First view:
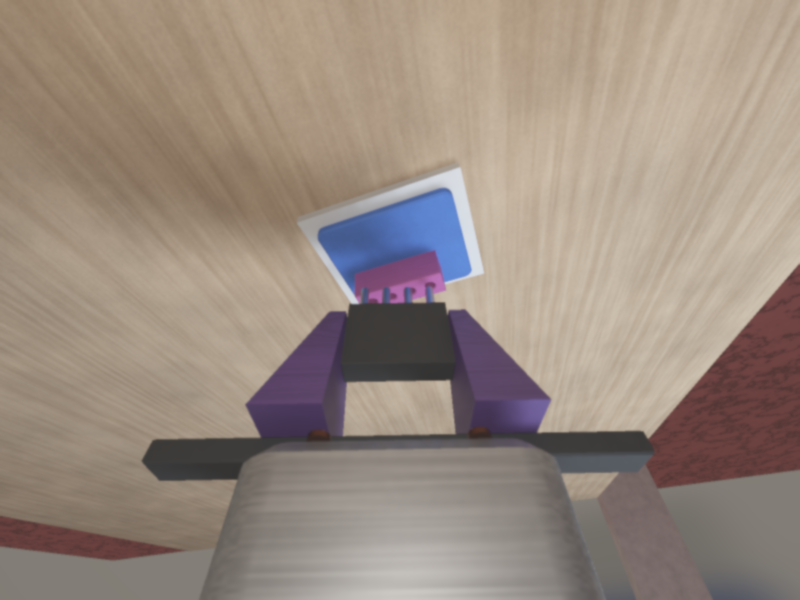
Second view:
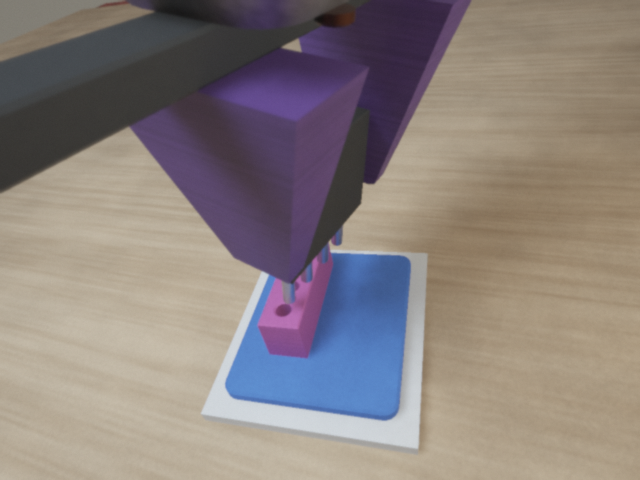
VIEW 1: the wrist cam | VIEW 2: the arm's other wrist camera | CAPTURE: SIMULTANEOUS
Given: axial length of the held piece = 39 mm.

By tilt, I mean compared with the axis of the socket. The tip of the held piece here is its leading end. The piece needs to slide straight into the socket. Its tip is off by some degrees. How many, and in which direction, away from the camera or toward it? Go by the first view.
9.1 degrees, away from the camera.
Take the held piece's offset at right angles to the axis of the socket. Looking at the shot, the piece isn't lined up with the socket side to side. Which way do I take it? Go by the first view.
Right
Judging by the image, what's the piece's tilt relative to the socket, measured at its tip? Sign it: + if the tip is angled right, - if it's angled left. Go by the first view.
2.9°
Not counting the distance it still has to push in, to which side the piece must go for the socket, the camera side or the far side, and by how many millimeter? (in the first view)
To the far side, 6.1 mm.
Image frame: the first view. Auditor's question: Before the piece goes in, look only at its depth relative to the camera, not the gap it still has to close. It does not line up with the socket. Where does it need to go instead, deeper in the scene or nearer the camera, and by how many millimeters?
Deeper in the scene, 6.1 mm
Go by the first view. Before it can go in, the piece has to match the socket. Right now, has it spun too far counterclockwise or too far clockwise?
clockwise
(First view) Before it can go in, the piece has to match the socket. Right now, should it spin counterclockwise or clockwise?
counterclockwise
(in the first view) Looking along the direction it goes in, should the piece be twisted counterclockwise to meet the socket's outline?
Yes.
